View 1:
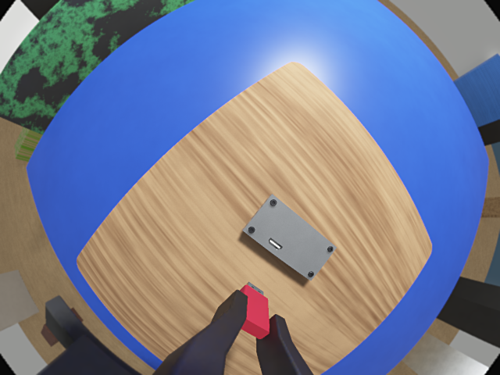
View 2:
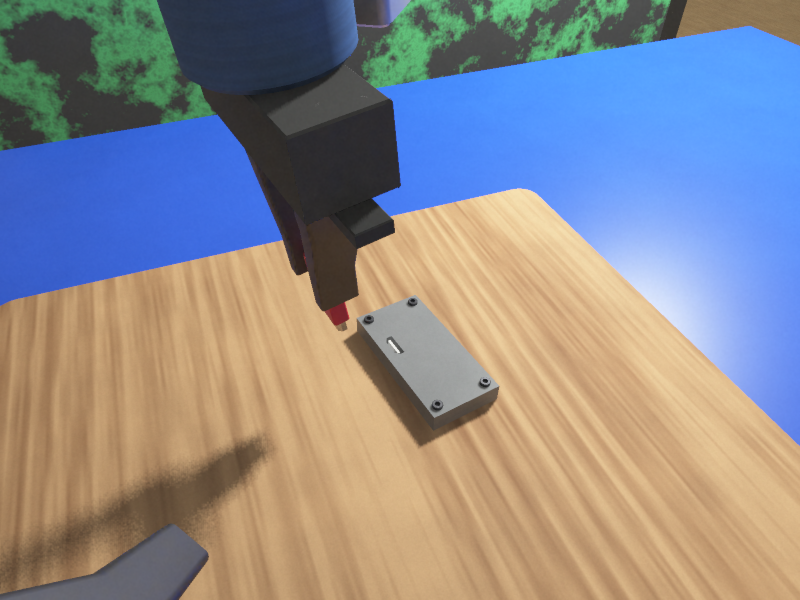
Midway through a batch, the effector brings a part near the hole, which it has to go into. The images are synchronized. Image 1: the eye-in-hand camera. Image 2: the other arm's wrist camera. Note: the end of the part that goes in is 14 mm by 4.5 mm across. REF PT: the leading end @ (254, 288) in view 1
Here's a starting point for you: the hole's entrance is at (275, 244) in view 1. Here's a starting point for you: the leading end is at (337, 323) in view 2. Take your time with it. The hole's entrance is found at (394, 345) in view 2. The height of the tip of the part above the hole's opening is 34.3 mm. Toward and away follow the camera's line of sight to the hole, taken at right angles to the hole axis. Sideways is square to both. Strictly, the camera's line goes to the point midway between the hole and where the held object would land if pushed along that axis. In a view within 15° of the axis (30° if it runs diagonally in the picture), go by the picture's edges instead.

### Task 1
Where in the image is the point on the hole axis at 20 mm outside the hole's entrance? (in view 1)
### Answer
(279, 249)
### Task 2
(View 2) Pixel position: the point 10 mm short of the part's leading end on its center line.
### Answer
(333, 309)
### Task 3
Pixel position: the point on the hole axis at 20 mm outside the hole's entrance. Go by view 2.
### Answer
(394, 320)
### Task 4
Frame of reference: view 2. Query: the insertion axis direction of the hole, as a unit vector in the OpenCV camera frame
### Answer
[0.00, 0.74, 0.67]
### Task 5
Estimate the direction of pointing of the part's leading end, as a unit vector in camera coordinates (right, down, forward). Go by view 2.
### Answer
[0.14, 0.69, 0.71]
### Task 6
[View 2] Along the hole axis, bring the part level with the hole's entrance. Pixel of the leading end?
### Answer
(341, 367)
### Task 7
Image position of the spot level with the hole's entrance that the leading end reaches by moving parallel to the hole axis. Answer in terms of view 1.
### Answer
(251, 272)
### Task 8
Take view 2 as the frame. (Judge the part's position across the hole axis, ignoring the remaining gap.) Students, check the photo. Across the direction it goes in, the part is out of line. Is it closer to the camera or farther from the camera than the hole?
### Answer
Closer
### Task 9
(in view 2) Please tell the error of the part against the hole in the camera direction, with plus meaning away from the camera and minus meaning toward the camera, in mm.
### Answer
-15 mm
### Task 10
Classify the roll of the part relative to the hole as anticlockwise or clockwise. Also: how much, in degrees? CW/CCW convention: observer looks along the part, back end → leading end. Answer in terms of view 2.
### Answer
clockwise, 1°
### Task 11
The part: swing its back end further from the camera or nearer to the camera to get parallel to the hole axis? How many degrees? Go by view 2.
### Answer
further, 3°
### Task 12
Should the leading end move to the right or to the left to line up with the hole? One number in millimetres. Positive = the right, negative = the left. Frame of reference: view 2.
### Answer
30
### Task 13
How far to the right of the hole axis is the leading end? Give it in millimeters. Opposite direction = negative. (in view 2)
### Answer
-30
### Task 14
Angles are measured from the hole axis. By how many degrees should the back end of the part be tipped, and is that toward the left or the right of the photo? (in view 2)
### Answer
8°, toward the right.
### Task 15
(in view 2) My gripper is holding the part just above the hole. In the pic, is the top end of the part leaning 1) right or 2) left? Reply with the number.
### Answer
2
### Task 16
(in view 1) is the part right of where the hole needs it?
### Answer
no
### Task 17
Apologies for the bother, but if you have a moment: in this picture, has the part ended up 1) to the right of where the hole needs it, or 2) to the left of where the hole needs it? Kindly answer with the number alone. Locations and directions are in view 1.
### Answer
2
